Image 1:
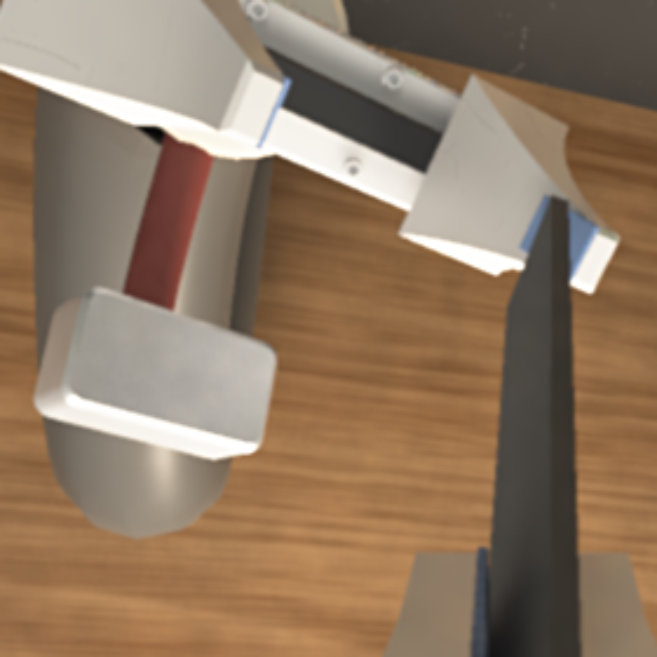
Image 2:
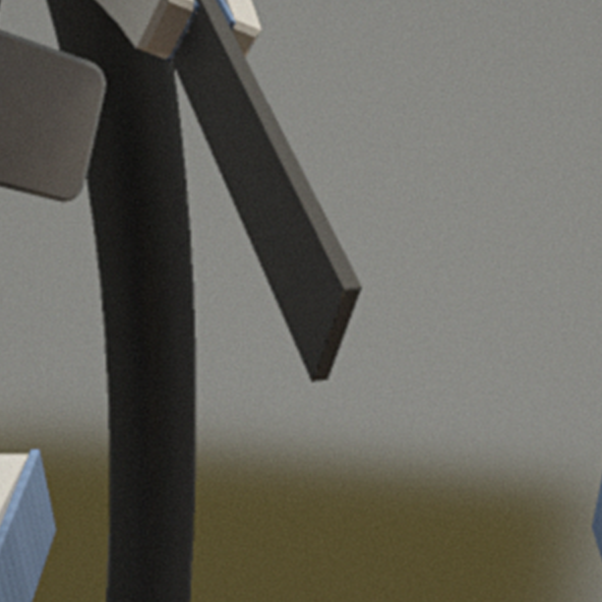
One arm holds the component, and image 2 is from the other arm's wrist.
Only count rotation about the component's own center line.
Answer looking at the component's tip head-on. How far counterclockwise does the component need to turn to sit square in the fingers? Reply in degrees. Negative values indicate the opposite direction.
-19.6
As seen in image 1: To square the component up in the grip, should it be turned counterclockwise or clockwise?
counterclockwise
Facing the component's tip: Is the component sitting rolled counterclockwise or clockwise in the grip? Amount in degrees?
counterclockwise, 19.6 degrees
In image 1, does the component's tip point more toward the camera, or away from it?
away
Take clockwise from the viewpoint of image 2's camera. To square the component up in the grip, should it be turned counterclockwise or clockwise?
clockwise
